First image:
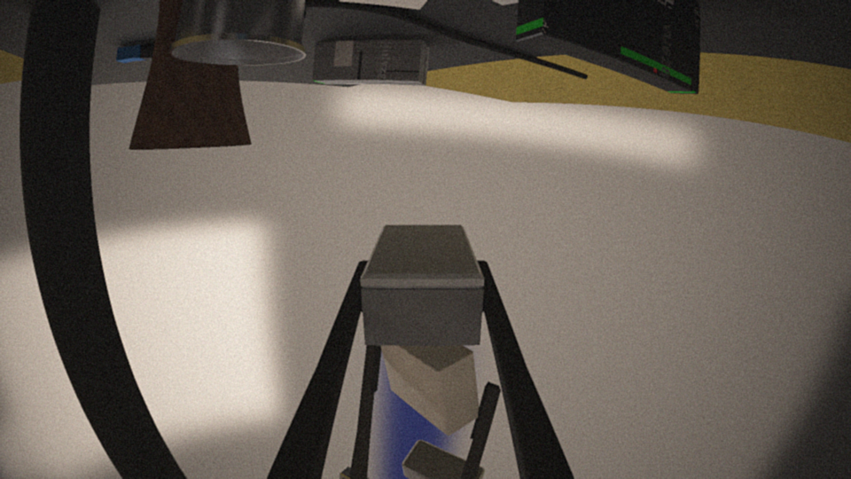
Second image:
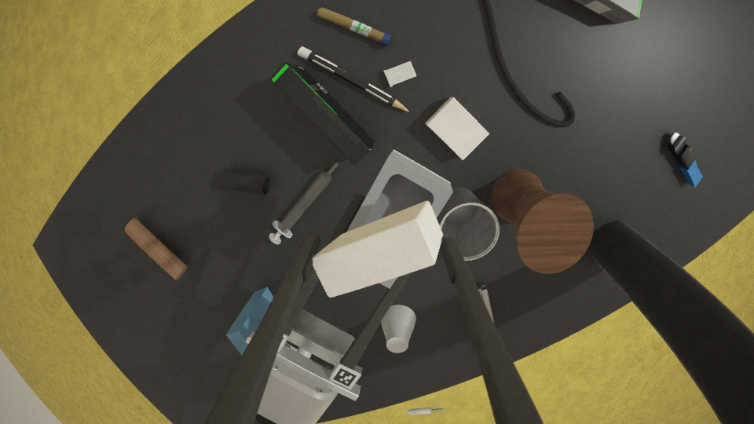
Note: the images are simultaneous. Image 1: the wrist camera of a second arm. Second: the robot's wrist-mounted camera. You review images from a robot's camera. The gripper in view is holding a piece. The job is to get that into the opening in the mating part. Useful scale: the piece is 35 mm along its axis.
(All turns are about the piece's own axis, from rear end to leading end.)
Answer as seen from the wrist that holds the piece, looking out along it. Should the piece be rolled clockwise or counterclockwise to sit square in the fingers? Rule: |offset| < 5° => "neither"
Clockwise
